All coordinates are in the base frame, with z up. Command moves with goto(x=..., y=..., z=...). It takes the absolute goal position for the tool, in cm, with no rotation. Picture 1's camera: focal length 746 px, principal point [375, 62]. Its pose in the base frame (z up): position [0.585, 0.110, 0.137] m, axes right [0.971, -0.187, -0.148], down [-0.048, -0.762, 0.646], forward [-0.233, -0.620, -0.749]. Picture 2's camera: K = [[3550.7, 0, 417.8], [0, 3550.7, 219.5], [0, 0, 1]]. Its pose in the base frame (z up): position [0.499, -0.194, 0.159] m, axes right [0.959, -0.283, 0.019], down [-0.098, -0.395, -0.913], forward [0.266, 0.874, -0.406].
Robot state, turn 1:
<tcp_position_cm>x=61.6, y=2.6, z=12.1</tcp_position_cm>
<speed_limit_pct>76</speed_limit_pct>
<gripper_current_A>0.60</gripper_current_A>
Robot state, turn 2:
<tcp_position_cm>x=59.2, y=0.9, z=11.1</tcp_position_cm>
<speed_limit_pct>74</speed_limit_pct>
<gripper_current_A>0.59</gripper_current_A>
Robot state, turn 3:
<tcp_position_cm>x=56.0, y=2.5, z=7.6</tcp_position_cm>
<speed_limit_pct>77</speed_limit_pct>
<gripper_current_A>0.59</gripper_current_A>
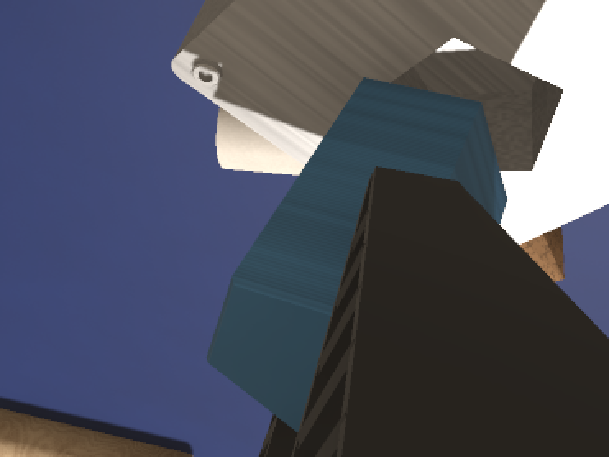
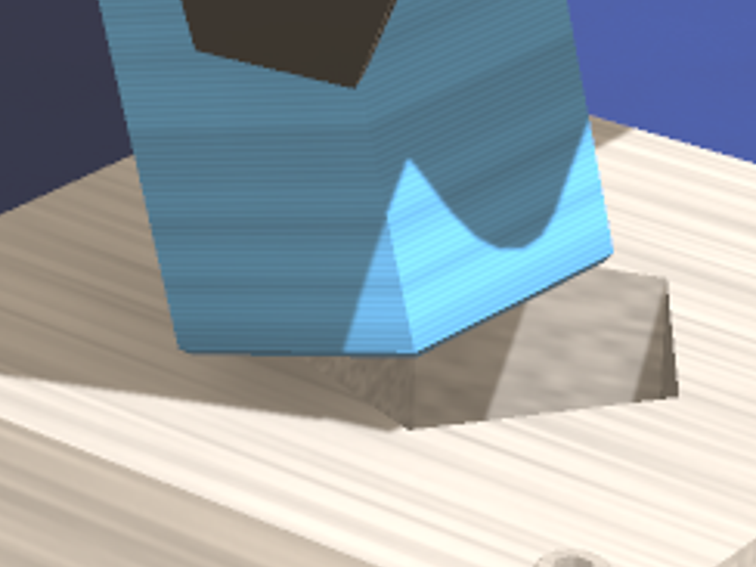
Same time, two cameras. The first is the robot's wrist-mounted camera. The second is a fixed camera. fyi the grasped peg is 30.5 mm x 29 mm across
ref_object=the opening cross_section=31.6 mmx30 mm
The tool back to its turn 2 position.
goto(x=59.2, y=0.9, z=11.1)
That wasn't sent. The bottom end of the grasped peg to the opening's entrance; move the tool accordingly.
goto(x=56.8, y=2.7, z=7.1)
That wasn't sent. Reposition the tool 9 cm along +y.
goto(x=56.0, y=11.5, z=7.6)
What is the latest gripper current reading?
0.59 A
